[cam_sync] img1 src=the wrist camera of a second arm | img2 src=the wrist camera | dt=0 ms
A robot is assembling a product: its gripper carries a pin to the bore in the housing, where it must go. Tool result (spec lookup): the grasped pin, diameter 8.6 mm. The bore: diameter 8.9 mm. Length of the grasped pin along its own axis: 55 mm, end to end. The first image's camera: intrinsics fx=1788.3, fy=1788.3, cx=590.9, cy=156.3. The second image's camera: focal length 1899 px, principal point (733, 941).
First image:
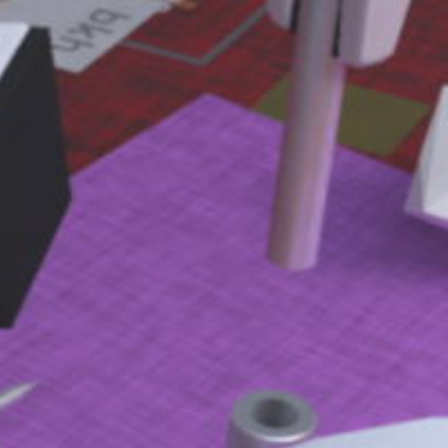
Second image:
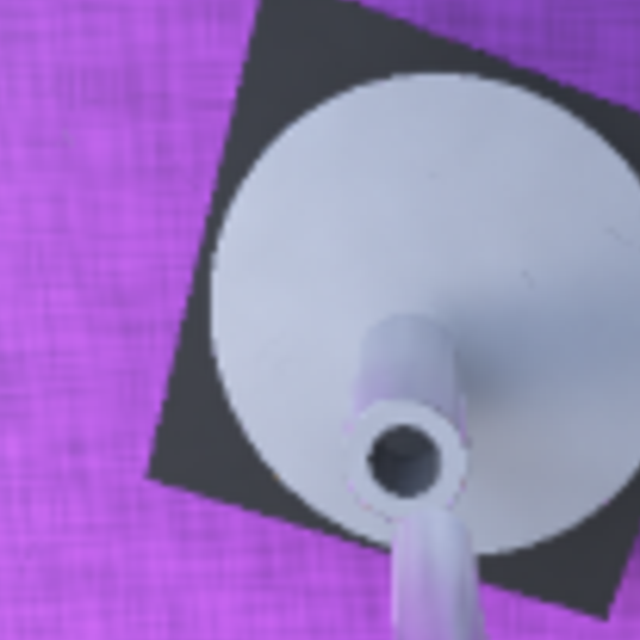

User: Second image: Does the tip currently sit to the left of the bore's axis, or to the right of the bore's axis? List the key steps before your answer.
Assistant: Tip at (432, 548), bore at (405, 462)
Gap along the axis ≈ 30.0 mm
Pushed straight in, it lands at (432, 475)
Its miss has a component of 25.5 px to the right
Scale that way ≈ 8.44 px/mm
Offset = 25.5 / 8.44 = 3.0 mm
=> right

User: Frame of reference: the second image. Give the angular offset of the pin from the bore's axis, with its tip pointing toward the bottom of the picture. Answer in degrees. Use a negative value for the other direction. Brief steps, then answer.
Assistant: Tip at (432, 548)
20 mm back along its center line: (437, 608)
If it were straight, that would be at (433, 609)
The difference has a component of 0.3 px toward the top of the picture
At about 9.82 px/mm, that's 0.3 / 9.82 = 0.0 mm
Its tail end leans asin(0.0 / 20) = 0° that way
=> 0

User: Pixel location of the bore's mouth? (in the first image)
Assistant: (274, 413)

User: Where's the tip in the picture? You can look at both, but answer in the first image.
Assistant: (290, 257)

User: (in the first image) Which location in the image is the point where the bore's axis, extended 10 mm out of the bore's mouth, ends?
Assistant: (282, 366)

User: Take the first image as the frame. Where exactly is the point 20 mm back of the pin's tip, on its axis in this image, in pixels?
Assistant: (306, 152)

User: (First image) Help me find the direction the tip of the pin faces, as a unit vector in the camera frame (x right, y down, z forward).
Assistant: [-0.20, 0.89, 0.42]

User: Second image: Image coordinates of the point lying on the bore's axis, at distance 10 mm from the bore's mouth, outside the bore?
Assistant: (404, 484)

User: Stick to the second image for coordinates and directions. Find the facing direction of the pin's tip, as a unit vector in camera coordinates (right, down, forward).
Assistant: [-0.16, -0.48, 0.87]

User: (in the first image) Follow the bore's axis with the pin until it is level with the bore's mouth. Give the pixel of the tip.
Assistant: (266, 402)
